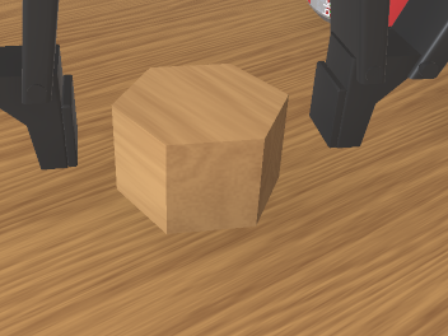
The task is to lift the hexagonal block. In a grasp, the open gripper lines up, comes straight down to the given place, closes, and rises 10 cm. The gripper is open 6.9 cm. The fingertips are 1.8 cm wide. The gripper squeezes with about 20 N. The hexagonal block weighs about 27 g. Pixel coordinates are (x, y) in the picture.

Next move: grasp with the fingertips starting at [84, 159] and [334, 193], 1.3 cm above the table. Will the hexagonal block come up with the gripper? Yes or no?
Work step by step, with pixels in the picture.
Way in: clear.
The fingers overlap it by 1.6 cm from their tips.
Width at the pads: 4.3 cm
Once gripped, the pads press on it head-on.
Weight: about 27 g
Center of mass: [200, 143], 1.3 cm horizontally from the middle of where it's gripped
The pads can hold that.
Answer: Yes
